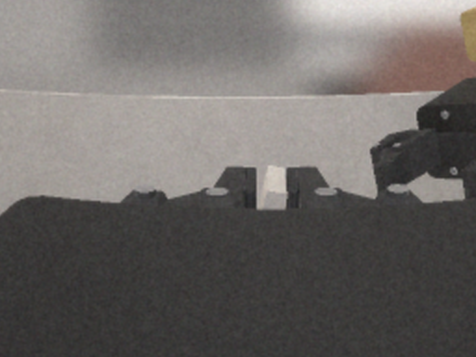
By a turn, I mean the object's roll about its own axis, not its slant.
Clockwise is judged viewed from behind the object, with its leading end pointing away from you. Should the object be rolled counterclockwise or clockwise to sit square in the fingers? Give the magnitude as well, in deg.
Counterclockwise, 11.8 degrees
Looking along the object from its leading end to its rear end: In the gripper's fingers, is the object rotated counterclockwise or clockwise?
Counterclockwise
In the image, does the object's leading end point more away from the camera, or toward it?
Away
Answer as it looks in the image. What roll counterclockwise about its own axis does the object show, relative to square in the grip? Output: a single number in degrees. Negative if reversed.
-11.8
